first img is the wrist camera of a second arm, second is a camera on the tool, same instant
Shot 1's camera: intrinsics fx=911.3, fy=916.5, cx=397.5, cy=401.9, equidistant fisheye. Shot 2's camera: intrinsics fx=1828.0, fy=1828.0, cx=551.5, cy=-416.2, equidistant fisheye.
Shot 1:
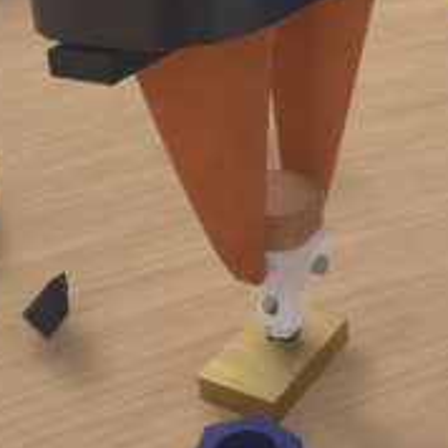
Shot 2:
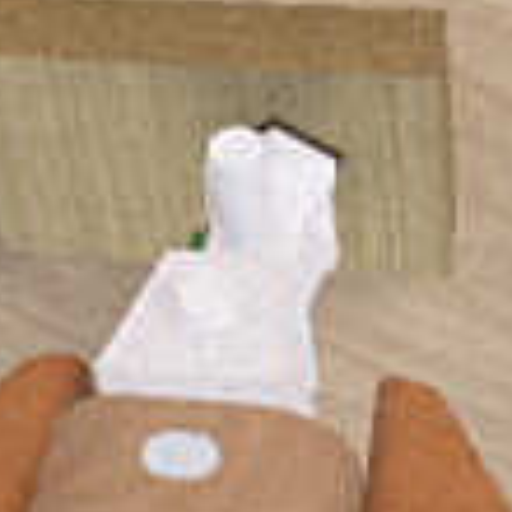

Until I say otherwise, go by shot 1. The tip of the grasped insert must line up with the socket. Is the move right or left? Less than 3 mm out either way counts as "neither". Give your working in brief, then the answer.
Leading end at (282, 329), socket at (283, 330)
Gap along the axis ≈ 0.6 mm
Pushed straight in, it lands at (283, 330)
Its miss has a component of 0.0 px left
Scale that way ≈ 3.38 px/mm
Offset = 0.0 / 3.38 = 0.0 mm
Answer: neither
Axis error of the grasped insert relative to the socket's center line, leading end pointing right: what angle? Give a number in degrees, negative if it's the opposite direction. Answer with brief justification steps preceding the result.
Leading end at (282, 329)
30 mm back along its center line: (276, 242)
If it were straight, that would be at (276, 242)
The difference has a component of 0.0 px right
At about 3.63 px/mm, that's 0.0 / 3.63 = 0.0 mm
Its rear end leans asin(0.0 / 30) = 0° that way
Answer: 0
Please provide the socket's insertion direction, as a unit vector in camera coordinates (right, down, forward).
[-0.02, 0.74, 0.67]
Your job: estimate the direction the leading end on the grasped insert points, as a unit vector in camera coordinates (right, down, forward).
[-0.02, 0.74, 0.67]
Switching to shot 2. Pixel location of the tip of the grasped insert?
(280, 170)
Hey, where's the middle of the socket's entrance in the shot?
(281, 165)
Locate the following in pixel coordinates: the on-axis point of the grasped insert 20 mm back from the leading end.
(244, 343)
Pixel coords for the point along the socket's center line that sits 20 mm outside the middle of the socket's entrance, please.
(245, 337)
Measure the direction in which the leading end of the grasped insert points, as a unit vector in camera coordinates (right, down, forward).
[0.03, -0.45, 0.89]
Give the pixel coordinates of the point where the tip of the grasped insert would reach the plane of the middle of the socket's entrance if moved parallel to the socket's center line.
(281, 165)
